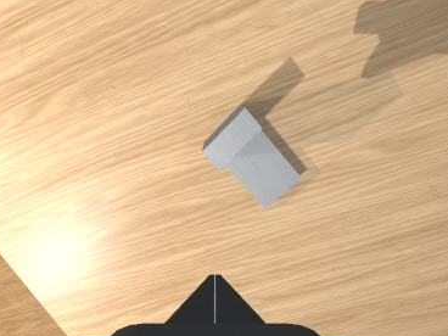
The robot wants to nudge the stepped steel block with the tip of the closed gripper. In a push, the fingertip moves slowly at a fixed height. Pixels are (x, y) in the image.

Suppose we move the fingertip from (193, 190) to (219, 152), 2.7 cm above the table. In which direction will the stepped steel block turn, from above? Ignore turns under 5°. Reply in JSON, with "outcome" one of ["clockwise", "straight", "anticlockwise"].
{"outcome": "clockwise"}

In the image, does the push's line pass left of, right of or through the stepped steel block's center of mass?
Left of it

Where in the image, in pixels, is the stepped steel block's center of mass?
(242, 149)

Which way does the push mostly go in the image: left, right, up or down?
up
